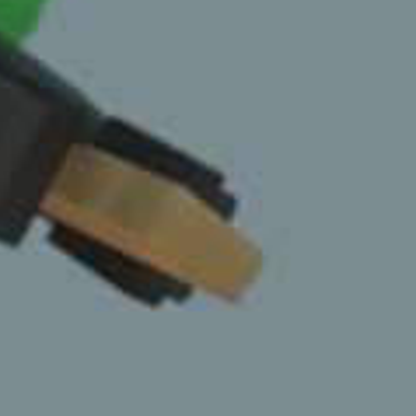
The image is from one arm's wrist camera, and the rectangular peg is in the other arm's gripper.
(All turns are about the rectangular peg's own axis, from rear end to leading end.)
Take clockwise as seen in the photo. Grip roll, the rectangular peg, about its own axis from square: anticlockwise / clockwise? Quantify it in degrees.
11° clockwise
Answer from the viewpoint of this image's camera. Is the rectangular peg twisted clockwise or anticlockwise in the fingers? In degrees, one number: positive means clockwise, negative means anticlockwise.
11
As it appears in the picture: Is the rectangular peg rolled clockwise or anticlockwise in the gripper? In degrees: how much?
11° clockwise
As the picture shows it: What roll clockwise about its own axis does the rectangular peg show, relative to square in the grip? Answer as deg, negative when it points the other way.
11
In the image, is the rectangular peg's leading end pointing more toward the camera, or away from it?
Toward
